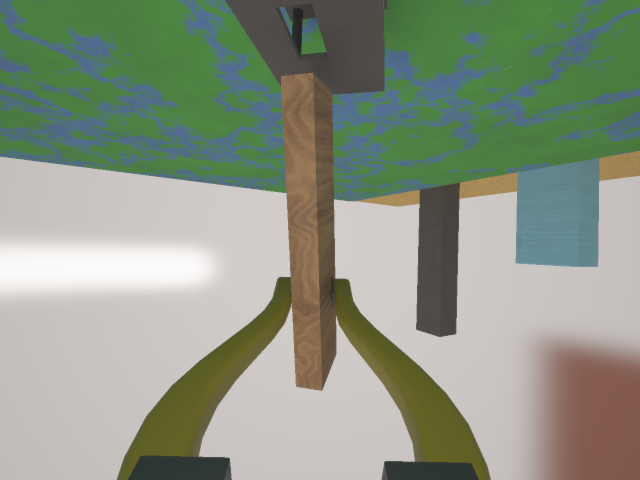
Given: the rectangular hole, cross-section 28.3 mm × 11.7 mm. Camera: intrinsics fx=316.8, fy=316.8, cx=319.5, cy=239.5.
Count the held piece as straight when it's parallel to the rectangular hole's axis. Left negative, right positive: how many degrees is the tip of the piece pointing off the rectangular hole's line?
-4°
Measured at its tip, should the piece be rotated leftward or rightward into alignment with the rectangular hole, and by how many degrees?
Rightward, 4°
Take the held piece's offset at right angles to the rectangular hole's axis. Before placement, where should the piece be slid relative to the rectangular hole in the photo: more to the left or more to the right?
It should be slid more to the left.
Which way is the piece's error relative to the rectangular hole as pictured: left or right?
Right
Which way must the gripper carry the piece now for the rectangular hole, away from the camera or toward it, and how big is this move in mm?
Toward the camera, 6 mm.
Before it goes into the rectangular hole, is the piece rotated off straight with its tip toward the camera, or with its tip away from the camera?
It's rotated with its tip toward the camera.
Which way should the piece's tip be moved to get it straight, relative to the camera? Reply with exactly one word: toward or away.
away
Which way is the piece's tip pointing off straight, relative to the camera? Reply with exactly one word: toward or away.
toward
